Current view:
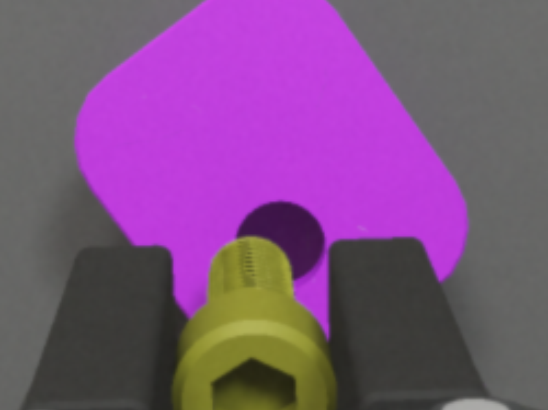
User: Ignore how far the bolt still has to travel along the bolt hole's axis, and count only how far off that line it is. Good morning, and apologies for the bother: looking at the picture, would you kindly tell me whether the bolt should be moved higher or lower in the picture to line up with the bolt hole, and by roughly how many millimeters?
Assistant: Higher, by 2 mm

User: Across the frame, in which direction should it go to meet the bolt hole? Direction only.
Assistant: right

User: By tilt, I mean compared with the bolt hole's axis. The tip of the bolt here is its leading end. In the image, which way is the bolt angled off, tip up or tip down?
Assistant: Tip up

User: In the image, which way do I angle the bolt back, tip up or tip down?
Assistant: Tip down
